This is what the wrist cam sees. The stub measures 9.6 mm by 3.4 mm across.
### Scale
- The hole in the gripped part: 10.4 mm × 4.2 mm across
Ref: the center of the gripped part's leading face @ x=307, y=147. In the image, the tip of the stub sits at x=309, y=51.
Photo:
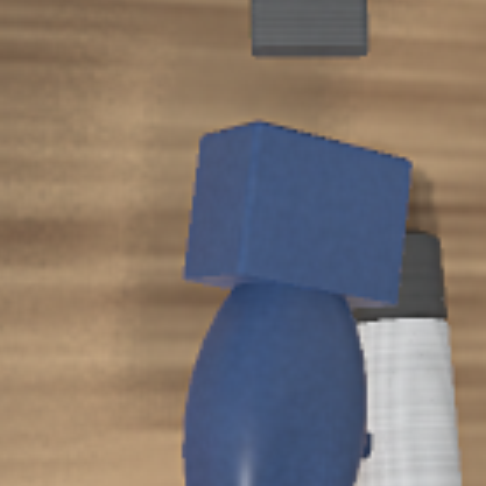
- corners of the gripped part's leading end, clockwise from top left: x=197, y=134, x=257, y=118, x=415, y=160, x=350, y=172
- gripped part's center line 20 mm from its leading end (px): x=279, y=385
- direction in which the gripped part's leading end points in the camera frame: [0.12, -0.98, 0.14]
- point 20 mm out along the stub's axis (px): x=314, y=293
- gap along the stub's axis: 7.2 mm
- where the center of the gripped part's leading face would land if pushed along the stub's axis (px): x=305, y=63
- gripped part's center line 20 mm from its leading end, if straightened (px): x=310, y=387

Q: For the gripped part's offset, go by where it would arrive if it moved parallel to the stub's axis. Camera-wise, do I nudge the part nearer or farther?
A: nearer

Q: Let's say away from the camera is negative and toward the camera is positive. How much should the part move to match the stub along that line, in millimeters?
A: +3.8 mm

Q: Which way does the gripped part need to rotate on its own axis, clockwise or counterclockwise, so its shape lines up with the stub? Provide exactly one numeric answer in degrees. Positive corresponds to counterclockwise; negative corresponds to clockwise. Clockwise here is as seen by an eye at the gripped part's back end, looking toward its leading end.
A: 31

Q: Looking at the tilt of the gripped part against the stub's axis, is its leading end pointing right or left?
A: right

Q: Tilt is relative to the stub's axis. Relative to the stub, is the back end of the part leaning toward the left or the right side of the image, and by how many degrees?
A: Toward the left side, 7 degrees
